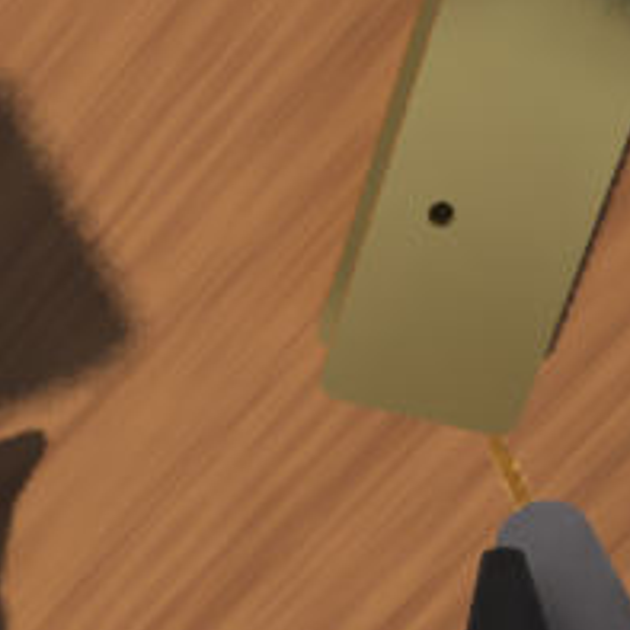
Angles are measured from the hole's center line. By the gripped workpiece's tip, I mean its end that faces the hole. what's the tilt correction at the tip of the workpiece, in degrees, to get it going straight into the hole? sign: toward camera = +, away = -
+5°
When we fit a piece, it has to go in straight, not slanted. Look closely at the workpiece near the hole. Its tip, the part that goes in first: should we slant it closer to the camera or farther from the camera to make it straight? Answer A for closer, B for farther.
A
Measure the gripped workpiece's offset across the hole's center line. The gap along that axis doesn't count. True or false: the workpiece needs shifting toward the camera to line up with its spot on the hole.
False
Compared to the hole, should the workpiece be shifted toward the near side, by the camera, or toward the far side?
Toward the far side, 6 mm.
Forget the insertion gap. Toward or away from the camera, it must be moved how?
Away from the camera
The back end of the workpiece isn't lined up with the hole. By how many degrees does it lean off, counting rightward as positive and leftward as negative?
+6°
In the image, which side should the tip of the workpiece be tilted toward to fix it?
Right
